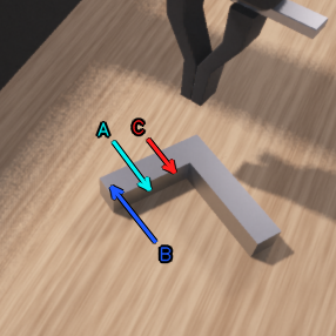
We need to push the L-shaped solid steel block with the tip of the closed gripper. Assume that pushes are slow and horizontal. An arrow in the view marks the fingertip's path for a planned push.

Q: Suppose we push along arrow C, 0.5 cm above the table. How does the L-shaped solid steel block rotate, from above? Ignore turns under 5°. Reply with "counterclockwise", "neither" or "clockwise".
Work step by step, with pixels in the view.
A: The push goes from (148, 139) to (173, 171).
In the view, it goes mostly down.
The center of mass is at (191, 187).
The push's line passes through the center of mass.
Pushing down, through the center of mass, slides it with almost no turn.
Answer: neither
